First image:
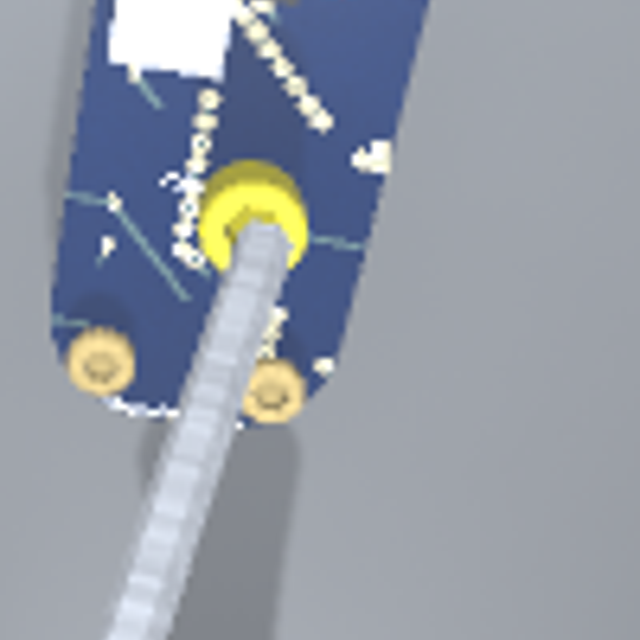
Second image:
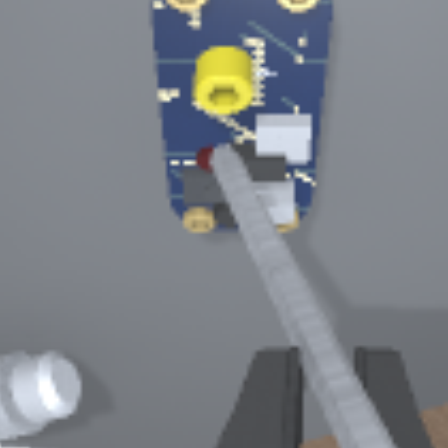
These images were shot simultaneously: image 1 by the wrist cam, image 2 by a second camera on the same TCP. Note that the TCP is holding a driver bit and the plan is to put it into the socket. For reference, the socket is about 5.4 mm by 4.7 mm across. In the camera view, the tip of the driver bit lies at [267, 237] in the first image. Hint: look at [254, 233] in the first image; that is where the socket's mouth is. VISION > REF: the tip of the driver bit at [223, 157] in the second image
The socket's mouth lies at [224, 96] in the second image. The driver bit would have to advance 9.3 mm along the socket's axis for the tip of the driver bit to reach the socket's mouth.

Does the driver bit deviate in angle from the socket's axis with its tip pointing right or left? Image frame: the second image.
Left

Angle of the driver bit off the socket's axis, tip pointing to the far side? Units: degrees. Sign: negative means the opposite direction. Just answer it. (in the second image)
32

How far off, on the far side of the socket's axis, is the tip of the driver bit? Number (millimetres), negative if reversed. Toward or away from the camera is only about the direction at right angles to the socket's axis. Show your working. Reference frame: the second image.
The second image: tip at [223, 157], socket at [224, 96]
The first image: tip at [267, 237], socket at [254, 233]
Let g be the gap along the axis, d the offset away from the second image's camera, and s the offset to the right in the second image
s ≈ 0.0 mm
In the second image it looks 9.2 mm out along the axis: 0.76 g + 0.65 d = 9.2
In the first image it looks 0.4 mm out along the axis: 0.35 g - 0.89 d - 0.3 s = 0.4
Solving: g = 9.3 mm, d = 3.2 mm
Answer: 3.2

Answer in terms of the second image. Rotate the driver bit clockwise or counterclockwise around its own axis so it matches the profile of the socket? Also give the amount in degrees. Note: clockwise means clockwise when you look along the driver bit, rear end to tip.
Can't tell exactly from this view: somewhere between 34° clockwise and 3° clockwise. I'd look again from closer, or from another side.
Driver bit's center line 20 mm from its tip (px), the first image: [198, 440]
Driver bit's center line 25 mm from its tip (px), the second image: [257, 226]
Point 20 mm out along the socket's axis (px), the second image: [223, 203]
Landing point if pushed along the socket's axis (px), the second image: [224, 109]
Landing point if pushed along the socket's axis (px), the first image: [261, 199]
